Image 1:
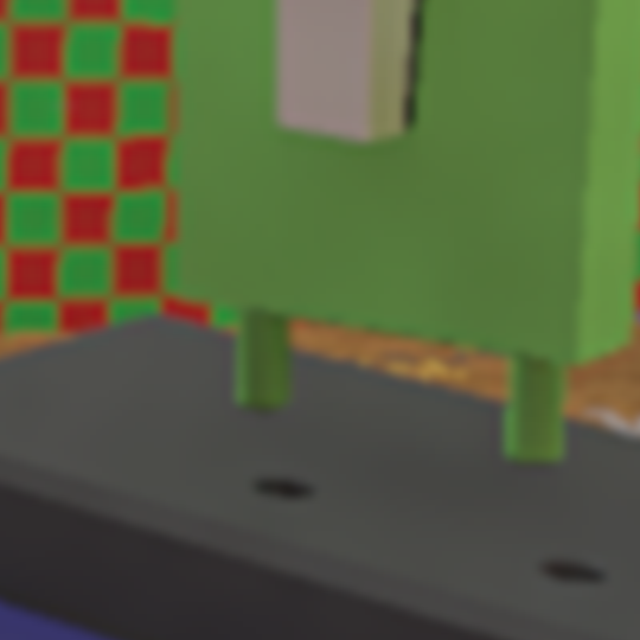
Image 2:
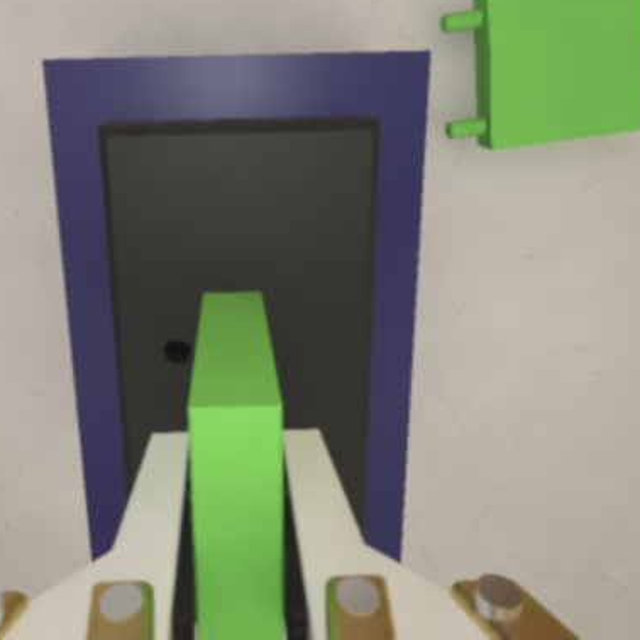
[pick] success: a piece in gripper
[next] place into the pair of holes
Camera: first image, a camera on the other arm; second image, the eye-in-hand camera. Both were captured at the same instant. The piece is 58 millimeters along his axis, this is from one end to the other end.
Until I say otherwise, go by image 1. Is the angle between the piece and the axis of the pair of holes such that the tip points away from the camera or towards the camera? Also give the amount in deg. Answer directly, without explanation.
2° towards
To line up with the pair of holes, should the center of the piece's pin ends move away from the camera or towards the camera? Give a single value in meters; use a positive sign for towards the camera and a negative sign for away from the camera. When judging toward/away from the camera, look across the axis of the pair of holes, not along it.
0.017
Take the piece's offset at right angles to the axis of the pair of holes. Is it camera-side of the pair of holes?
No.
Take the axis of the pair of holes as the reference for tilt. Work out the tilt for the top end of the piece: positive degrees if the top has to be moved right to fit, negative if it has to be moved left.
+3°
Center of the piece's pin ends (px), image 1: (393, 431)
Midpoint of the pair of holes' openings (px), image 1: (424, 527)
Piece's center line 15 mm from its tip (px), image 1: (397, 286)
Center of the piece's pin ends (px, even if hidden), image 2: (234, 377)
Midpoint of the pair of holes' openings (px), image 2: (180, 416)
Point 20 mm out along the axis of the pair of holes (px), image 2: (173, 472)
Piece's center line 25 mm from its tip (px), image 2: (235, 438)
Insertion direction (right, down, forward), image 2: [-0.01, -0.25, 0.97]
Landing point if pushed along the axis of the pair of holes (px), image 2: (234, 368)
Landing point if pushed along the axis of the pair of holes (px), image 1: (390, 467)
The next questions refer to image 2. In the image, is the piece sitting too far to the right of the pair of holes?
Yes
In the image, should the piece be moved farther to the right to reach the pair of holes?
No
